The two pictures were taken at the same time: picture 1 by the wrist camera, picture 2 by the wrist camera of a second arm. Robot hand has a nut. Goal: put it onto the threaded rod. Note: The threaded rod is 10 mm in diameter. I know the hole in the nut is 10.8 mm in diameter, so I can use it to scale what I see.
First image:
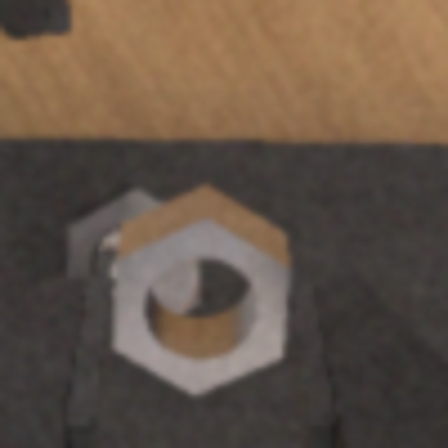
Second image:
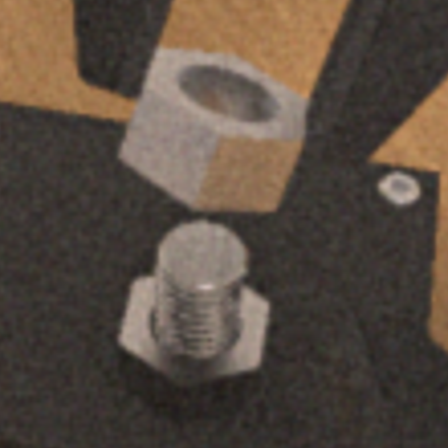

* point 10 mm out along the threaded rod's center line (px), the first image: [174, 294]
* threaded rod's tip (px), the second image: [203, 253]
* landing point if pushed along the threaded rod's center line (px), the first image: [164, 249]
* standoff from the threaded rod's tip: 17 mm
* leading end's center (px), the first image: [200, 269]
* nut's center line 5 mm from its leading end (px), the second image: [216, 123]
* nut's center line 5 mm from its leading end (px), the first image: [200, 292]
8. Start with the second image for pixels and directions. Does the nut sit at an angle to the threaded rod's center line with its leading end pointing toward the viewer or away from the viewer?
toward
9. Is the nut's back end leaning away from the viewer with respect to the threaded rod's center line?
yes
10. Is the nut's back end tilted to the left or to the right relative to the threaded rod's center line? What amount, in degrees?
right, 13.4 degrees
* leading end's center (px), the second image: [200, 165]
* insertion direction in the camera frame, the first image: [-0.23, -0.04, 0.97]
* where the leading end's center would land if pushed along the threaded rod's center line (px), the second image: [188, 276]
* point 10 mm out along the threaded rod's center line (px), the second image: [210, 191]
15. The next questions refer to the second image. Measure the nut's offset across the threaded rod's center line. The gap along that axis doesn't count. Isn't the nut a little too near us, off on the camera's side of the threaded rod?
Yes
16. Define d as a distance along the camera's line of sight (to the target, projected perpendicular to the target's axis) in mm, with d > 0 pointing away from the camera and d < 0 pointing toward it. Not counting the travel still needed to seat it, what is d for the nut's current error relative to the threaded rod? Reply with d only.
-3
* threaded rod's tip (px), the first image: [155, 280]
